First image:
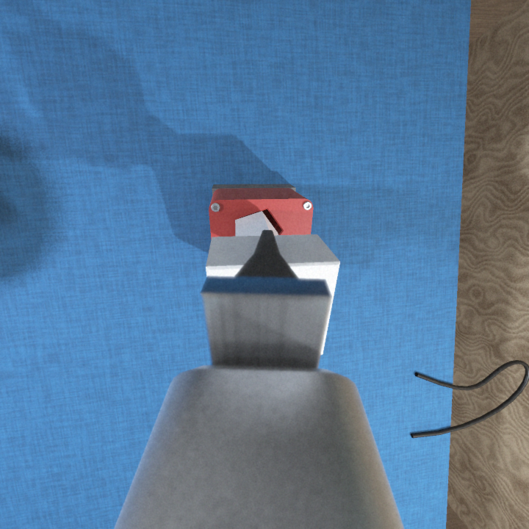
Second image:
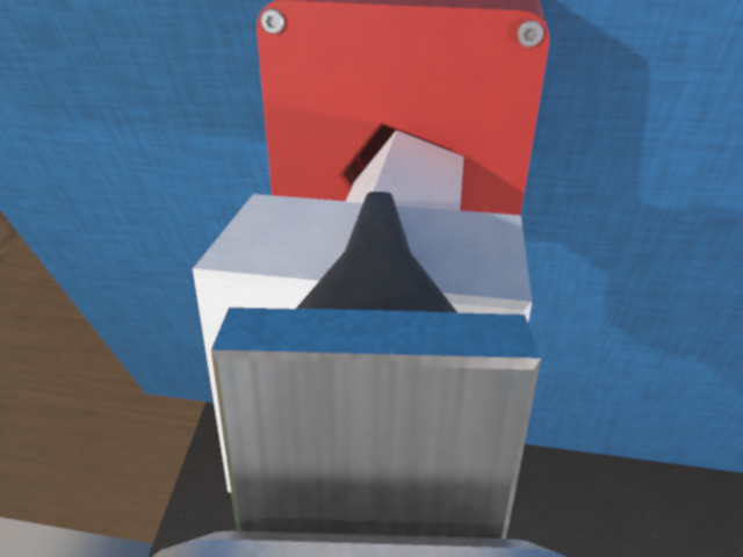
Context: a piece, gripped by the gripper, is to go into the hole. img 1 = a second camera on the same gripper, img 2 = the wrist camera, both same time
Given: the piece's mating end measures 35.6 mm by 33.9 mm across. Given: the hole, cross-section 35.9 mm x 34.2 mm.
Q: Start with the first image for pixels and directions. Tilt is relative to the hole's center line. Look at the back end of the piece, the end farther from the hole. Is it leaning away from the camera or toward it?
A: Away

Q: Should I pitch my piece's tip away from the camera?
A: Yes.

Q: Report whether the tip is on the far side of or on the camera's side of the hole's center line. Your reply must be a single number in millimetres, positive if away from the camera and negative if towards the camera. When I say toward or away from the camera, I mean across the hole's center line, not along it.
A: -1.7

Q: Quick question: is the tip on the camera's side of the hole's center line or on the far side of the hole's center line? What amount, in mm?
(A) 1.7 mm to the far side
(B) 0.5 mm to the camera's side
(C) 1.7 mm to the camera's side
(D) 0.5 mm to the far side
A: C

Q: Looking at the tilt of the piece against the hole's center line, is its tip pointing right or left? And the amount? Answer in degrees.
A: 2° right

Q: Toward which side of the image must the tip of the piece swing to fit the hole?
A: Left
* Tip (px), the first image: (254, 232)
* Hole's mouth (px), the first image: (260, 231)
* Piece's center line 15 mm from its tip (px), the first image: (256, 239)
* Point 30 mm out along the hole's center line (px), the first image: (265, 244)
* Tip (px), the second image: (412, 186)
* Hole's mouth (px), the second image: (398, 180)
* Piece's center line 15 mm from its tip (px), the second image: (407, 205)
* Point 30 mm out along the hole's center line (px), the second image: (383, 224)
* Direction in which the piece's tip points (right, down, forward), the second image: [0.15, -0.51, 0.84]
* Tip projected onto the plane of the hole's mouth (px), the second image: (413, 181)
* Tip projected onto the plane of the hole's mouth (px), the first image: (254, 231)

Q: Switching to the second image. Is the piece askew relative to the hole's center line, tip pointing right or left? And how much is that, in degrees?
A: 1° left
